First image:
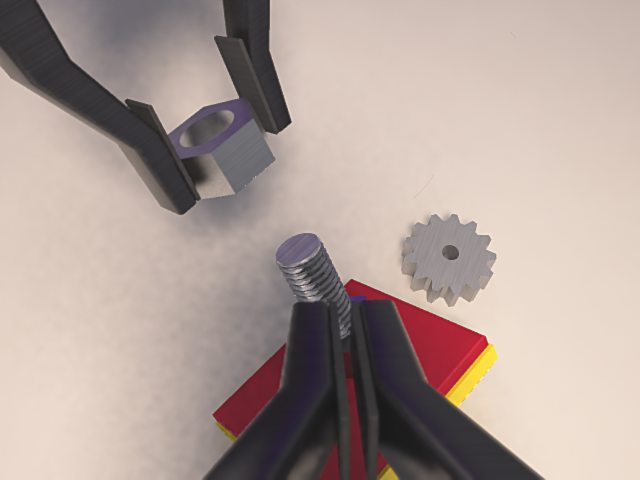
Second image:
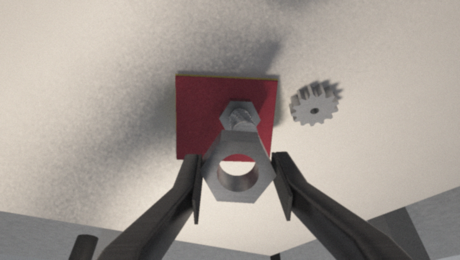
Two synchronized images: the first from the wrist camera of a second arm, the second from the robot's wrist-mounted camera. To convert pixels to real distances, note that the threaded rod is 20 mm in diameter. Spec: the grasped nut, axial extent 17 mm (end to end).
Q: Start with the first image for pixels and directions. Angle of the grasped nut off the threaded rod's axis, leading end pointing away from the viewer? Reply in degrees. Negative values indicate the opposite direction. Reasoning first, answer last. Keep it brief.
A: If it were straight, the grasped nut would be seen about 65° from end-on
It's seen about 63° from end-on
Its rear end leans 65 - 63 = 2° toward the viewer, so its leading end points away from the viewer
Answer: 2
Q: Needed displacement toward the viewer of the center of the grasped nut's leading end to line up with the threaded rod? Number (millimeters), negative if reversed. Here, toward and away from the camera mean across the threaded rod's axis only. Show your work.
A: The first image: leading end at (230, 168), threaded rod at (297, 248)
The second image: leading end at (237, 158), threaded rod at (244, 134)
Let g be the gap along the axis, d the offset away from the first image's camera, and s the offset to the right in the first image
s ≈ -7.6 mm
In the first image it looks 35.3 mm out along the axis: 0.83 g + 0.56 d + 0.01 s = 35.3
In the second image it looks 11.5 mm out along the axis: 0.32 g - 0.68 d + 0.66 s = 11.5
Solving: g = 44.8 mm, d = -3.2 mm
Answer: -3.2
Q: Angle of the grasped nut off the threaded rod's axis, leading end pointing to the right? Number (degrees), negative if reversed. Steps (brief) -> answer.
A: Leading end at (230, 168)
10 mm back along its center line: (216, 145)
If it were straight, that would be at (217, 144)
The difference has a component of 1.0 px to the left
At about 2.97 px/mm, that's 1.0 / 2.97 = 0.3 mm
Its rear end leans asin(0.3 / 10) = 2° that way, so its leading end points to the right
Answer: 2
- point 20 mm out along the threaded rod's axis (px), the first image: (276, 208)
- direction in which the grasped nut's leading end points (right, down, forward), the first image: [0.38, 0.71, 0.59]
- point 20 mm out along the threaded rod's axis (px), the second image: (247, 144)
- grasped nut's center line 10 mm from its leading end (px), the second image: (237, 166)
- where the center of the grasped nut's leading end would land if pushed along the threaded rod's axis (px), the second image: (233, 133)
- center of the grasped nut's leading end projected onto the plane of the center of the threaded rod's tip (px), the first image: (282, 261)
